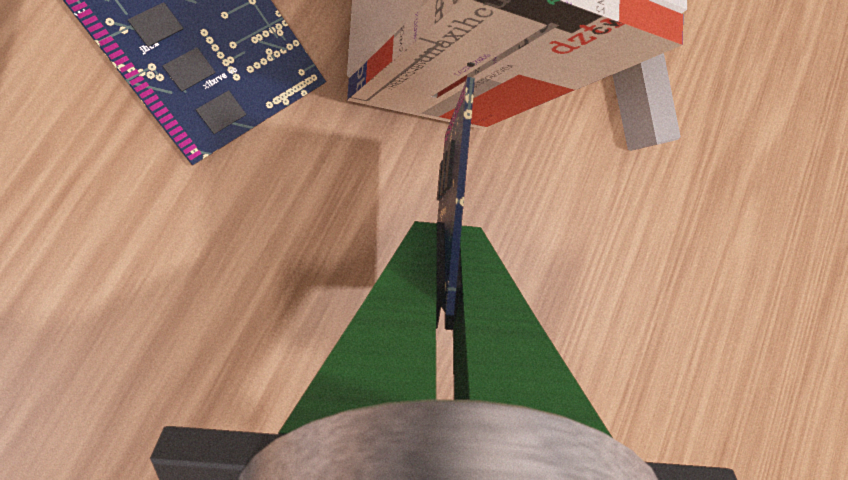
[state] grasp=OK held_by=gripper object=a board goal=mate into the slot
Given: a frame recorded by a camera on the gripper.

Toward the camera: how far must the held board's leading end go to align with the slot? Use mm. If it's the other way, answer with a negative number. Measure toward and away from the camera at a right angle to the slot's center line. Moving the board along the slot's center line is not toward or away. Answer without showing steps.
-1.8
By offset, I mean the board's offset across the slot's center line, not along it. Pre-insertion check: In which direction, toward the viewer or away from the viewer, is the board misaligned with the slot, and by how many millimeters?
Toward the viewer, 1.8 mm
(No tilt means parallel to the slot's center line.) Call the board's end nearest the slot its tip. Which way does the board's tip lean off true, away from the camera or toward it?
Toward
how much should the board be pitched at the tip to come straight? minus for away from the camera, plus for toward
-3°
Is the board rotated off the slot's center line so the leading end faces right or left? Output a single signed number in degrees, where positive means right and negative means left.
2
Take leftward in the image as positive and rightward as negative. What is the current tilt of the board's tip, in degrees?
-2°
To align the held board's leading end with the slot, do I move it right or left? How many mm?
right, 6.2 mm
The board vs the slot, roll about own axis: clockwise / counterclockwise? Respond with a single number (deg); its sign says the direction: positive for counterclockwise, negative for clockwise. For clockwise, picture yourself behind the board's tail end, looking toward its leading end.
24
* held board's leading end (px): (456, 111)
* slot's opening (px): (483, 67)
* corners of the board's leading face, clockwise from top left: (466, 77), (474, 78), (450, 134), (445, 133)
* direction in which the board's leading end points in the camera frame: [0.09, -1.00, 0.02]
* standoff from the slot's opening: 12.5 mm
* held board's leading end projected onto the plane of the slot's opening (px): (459, 63)
